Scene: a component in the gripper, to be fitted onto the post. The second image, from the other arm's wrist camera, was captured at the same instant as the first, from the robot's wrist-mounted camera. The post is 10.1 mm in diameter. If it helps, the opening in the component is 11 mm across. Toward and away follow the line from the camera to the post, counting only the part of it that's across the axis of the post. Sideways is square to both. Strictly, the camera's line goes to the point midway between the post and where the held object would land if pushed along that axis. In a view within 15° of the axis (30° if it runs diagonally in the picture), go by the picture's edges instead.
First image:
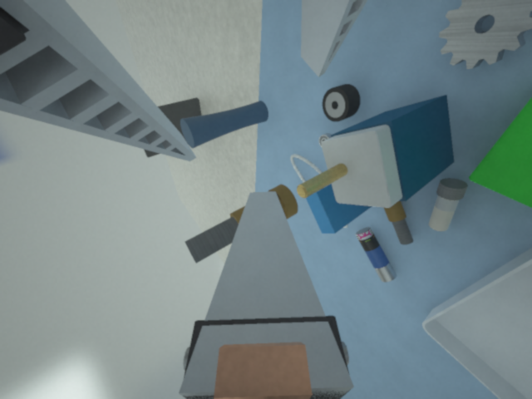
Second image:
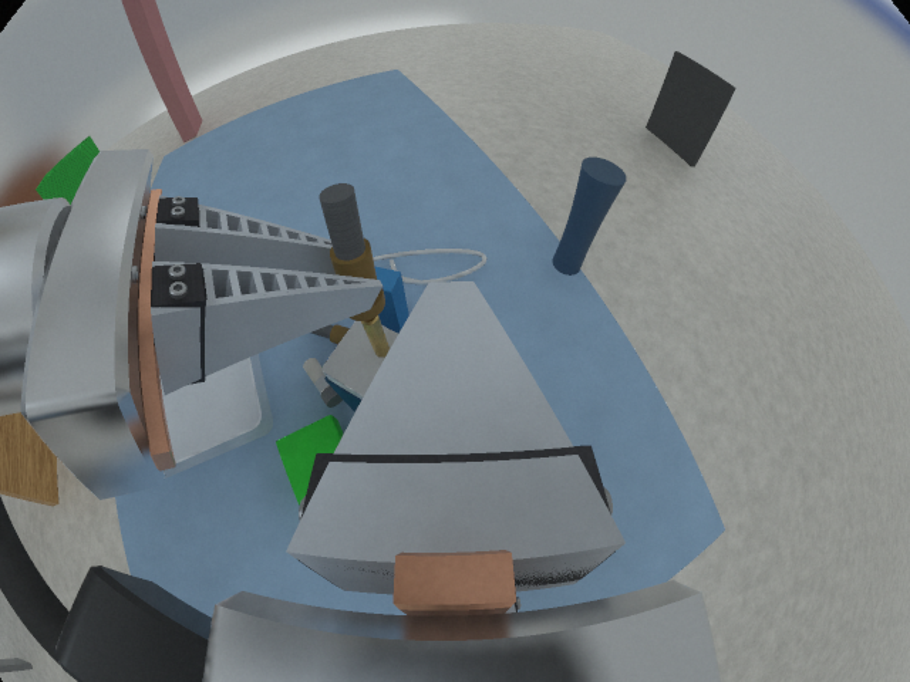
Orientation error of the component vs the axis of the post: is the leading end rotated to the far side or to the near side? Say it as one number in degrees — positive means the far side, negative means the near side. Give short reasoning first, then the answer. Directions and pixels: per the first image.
If it were straight, the component would be seen about 59° from end-on
It's seen about 65° from end-on
Its back end leans 65 - 59 = 6° to the far side, so its leading end points to the near side
So: -6
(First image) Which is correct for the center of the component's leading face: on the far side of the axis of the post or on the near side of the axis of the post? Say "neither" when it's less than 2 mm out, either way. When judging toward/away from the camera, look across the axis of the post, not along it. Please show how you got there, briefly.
The first image: leading end at [287, 199], post at [300, 192]
The second image: leading end at [364, 304], post at [368, 316]
Let g be the gap along the axis, d the offset away from the first image's camera, and s the offset downward in the first image
s ≈ -0.1 mm
In the first image it looks 9.6 mm out along the axis: 0.82 g + 0.58 d = 9.6
In the second image it looks 0.0 mm across the axis (right is positive): 0.55 d - 0.84 s = 0.0
Solving: g = 11.8 mm, d = -0.2 mm
So: neither
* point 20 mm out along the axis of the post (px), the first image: [278, 204]
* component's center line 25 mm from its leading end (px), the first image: [255, 217]
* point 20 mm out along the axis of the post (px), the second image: [360, 295]
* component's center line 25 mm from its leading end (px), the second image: [355, 269]
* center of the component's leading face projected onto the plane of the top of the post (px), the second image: [368, 316]
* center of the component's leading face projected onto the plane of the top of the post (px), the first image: [300, 192]
